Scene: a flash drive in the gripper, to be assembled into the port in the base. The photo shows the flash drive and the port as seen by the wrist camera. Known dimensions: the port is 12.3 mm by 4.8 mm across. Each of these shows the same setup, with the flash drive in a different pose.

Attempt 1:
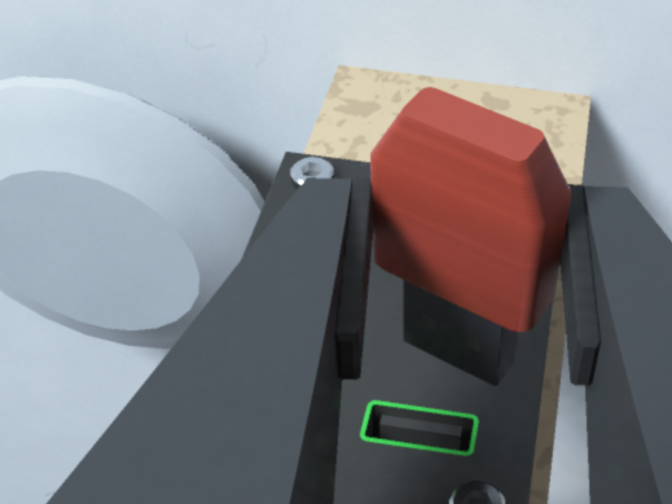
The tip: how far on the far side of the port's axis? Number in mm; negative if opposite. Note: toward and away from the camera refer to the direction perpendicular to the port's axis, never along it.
2.9
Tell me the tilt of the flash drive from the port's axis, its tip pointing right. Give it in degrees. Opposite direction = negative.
-0.1
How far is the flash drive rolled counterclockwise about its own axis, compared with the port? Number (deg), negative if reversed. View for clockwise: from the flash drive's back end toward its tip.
-21.8
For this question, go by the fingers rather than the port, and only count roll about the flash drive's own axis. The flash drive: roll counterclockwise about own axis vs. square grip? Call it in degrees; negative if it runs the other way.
-30.2
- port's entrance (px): [419, 427]

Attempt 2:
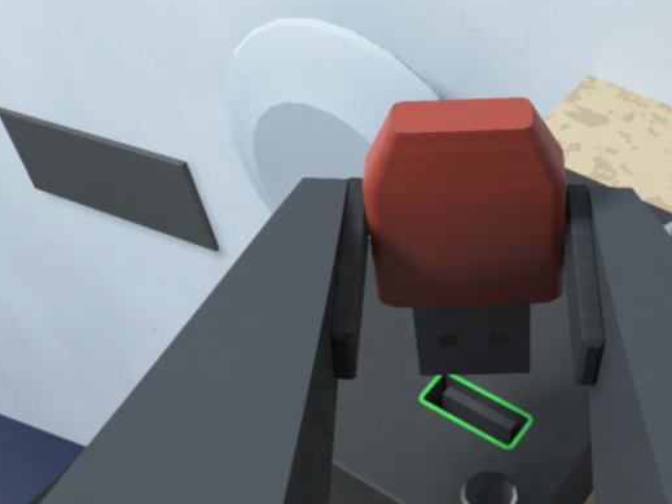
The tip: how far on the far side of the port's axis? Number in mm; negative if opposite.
-2.0
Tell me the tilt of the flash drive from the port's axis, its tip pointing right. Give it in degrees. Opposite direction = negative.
3.6
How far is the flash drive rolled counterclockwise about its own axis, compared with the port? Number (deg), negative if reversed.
33.4
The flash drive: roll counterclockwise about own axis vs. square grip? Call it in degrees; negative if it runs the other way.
-0.1
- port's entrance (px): [475, 409]

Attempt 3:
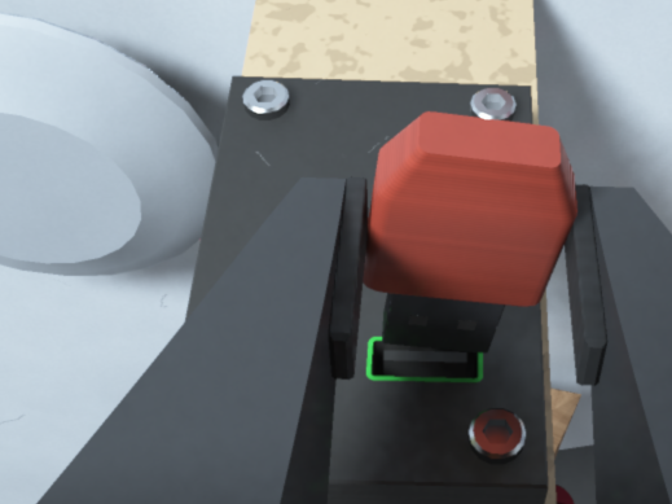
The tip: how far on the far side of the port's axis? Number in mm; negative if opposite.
1.4
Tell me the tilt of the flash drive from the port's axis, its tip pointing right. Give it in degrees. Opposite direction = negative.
-7.6
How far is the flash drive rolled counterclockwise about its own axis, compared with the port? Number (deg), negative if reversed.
0.0
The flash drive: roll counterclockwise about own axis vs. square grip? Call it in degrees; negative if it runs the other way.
0.0
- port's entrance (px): [425, 359]
